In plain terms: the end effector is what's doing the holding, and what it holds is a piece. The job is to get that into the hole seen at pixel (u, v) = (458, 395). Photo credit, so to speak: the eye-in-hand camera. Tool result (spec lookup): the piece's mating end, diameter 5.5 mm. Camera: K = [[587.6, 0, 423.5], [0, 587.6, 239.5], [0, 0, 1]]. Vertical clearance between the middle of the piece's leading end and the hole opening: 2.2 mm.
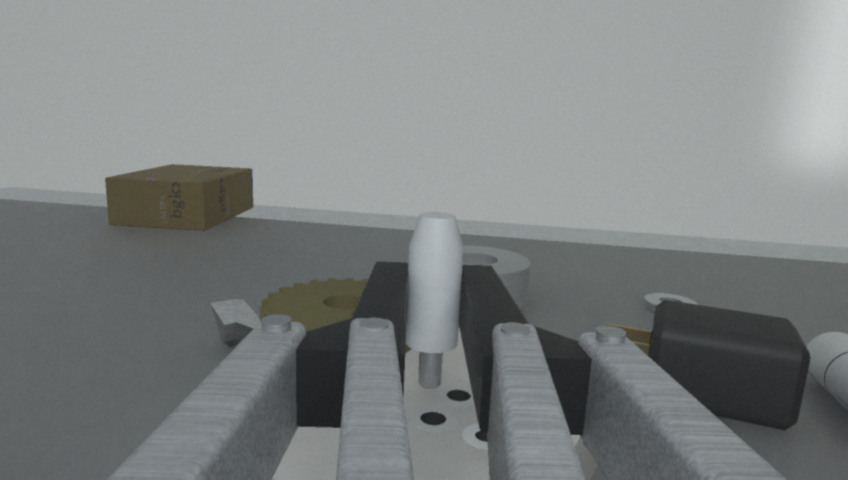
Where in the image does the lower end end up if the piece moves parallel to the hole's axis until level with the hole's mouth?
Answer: (429, 393)

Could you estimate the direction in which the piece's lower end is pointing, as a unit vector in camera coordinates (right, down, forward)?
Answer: [-0.04, 0.97, 0.23]

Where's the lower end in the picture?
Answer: (429, 385)

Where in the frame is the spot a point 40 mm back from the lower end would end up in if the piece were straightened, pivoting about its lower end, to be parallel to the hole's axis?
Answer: (437, 220)

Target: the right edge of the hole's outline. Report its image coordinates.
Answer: (470, 396)

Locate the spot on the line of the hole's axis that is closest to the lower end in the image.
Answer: (459, 387)

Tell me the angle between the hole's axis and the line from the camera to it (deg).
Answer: 62°
